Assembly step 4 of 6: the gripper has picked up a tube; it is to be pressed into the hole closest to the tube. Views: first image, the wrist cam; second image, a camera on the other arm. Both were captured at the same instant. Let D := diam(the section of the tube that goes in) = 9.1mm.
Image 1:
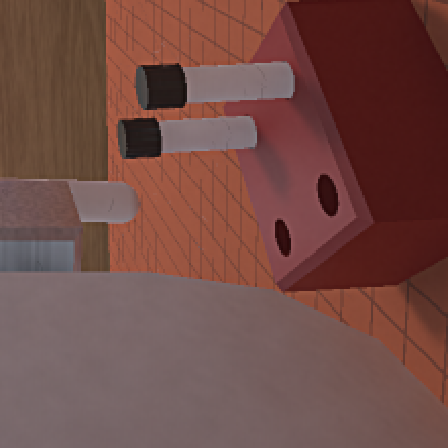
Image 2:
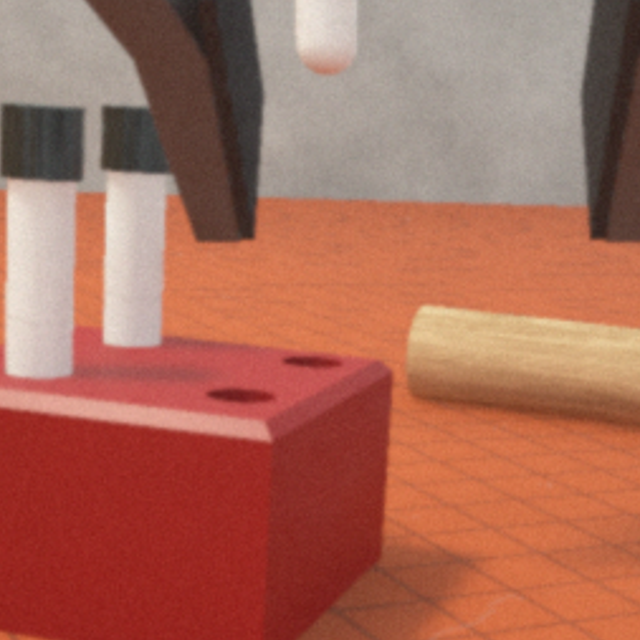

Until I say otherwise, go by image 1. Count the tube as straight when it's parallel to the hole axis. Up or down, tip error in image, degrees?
Down 5°
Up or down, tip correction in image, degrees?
Up 5°
